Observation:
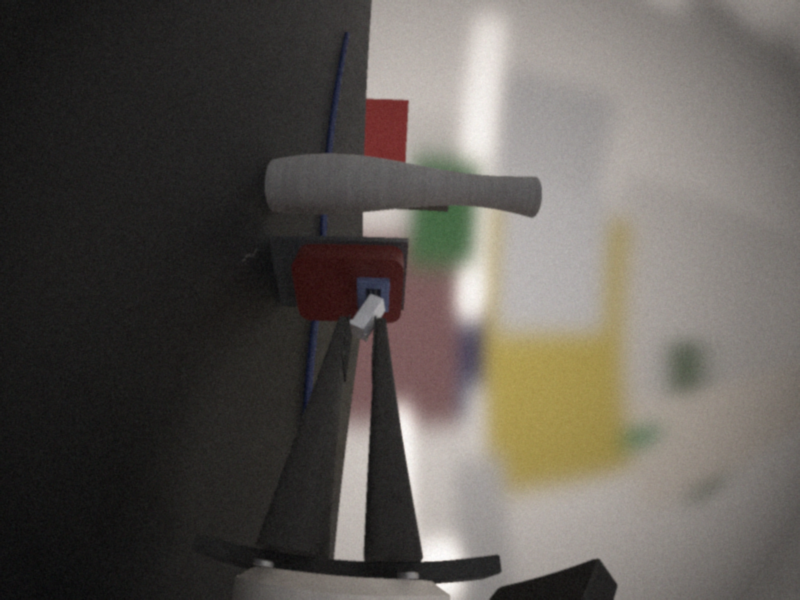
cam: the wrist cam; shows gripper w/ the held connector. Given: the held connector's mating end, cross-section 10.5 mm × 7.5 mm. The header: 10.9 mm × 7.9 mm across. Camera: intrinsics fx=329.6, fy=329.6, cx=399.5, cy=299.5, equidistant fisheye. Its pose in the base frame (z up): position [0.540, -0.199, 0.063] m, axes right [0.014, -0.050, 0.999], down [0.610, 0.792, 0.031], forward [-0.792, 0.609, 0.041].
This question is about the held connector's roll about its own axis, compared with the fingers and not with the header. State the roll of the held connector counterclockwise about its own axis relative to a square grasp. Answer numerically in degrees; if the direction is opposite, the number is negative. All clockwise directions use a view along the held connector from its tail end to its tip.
+7
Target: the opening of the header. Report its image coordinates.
[373, 297]
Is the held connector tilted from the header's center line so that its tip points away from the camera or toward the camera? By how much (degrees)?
Toward, 21°
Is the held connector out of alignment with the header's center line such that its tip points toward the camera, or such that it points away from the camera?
Toward
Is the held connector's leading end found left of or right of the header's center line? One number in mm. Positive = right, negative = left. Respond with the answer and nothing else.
+2.6
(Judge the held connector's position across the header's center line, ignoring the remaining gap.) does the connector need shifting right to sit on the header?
no
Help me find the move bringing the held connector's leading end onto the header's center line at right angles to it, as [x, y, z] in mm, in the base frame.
[0.0, -0.6, -2.6]
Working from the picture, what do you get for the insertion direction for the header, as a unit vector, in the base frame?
[-1.00, 0.00, 0.00]
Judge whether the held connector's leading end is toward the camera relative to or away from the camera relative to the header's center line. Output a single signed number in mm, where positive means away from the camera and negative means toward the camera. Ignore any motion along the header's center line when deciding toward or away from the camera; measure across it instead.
+0.4
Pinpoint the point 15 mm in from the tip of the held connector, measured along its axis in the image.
[362, 325]
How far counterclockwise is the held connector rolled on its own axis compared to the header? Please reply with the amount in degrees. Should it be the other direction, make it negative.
+2
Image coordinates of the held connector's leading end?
[377, 302]
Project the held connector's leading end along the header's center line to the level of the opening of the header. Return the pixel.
[378, 298]
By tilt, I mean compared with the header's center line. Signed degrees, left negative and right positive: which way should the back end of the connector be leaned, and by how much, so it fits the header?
+26°
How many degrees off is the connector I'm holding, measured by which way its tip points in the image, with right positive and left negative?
26°
